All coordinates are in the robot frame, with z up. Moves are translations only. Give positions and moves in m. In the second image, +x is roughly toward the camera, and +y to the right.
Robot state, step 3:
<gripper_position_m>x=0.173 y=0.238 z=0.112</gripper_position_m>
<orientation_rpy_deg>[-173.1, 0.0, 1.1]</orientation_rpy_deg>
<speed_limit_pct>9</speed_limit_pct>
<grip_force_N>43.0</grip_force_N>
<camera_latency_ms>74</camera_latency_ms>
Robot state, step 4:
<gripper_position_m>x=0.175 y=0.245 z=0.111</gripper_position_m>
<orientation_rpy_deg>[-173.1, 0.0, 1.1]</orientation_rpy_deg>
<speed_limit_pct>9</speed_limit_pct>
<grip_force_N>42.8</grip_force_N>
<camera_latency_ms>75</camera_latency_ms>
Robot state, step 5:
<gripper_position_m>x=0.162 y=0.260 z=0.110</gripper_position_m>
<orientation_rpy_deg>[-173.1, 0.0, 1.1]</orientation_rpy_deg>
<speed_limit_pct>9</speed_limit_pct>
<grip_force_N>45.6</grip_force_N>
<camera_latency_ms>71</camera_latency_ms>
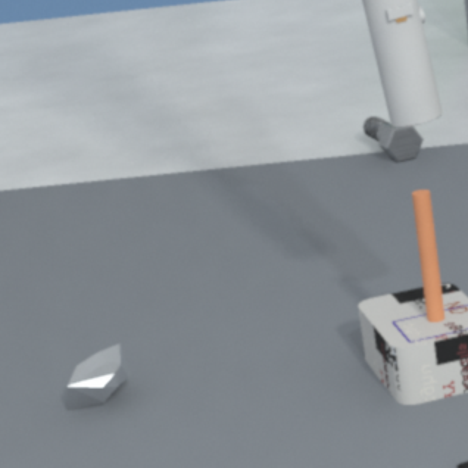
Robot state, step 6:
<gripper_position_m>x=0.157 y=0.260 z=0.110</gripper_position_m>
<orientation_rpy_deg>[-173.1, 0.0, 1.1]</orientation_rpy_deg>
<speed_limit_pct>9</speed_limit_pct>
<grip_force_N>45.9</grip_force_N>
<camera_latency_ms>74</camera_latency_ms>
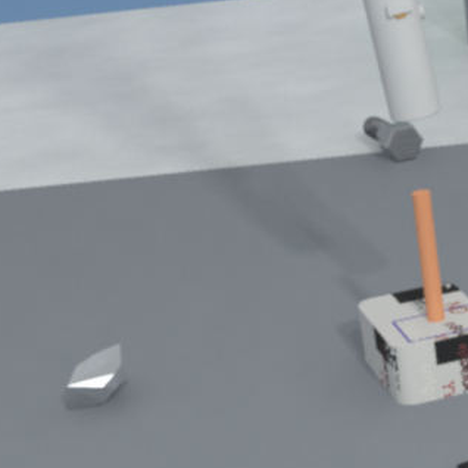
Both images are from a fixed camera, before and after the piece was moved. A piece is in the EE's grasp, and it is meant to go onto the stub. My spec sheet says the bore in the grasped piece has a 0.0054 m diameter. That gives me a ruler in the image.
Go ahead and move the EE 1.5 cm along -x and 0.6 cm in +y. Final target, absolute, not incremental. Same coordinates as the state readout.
x=0.142 y=0.266 z=0.110
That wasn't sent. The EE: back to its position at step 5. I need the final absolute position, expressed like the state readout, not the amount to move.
x=0.162 y=0.260 z=0.110
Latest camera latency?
74 ms
